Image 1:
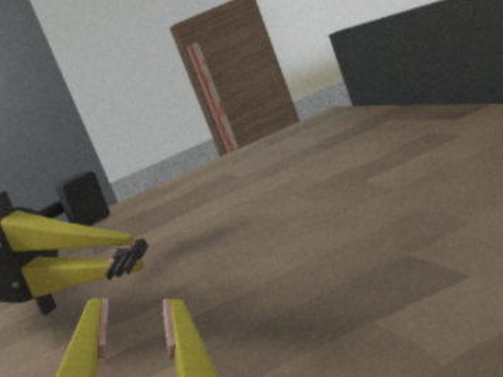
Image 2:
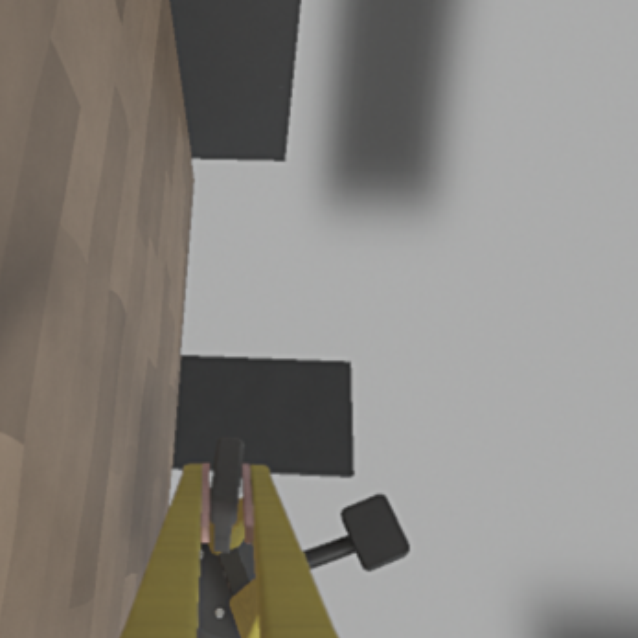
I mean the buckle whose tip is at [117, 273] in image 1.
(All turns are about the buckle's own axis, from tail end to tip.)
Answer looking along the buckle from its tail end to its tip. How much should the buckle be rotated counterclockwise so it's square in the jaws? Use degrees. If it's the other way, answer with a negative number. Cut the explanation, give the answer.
+7
